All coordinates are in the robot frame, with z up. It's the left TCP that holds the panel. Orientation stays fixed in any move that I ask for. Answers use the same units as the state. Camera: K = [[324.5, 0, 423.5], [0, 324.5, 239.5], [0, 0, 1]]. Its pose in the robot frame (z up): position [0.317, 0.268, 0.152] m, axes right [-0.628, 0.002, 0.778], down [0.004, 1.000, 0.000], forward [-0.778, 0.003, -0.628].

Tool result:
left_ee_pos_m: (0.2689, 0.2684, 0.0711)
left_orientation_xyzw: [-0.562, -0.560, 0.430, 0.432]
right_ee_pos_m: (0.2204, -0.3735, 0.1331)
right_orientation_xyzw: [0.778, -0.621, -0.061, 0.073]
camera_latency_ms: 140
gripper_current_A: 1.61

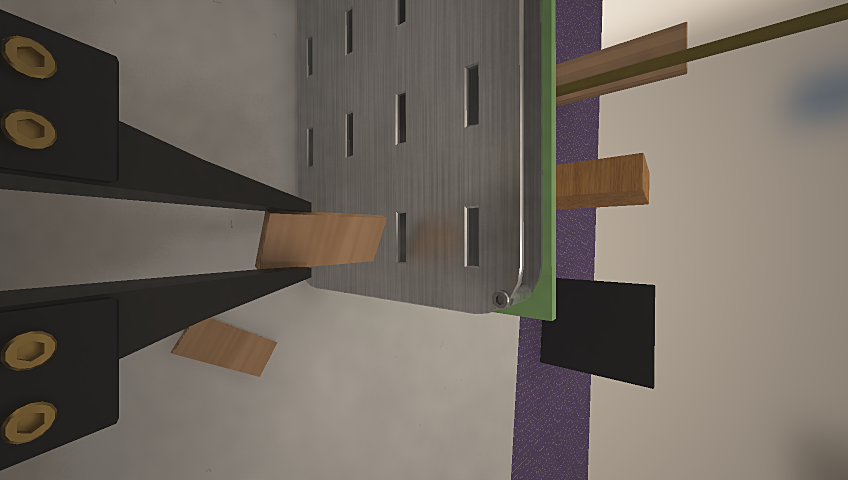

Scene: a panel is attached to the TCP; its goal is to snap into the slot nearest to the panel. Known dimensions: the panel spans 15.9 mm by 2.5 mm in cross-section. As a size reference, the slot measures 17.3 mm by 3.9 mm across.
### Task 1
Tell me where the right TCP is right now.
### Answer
(0.2204, -0.3735, 0.1331)
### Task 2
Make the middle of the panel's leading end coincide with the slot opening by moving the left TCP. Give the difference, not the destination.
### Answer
(-0.0091, -0.0004, 0.0019)
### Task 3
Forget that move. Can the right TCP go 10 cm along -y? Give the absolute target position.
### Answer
(0.2204, -0.4735, 0.1331)
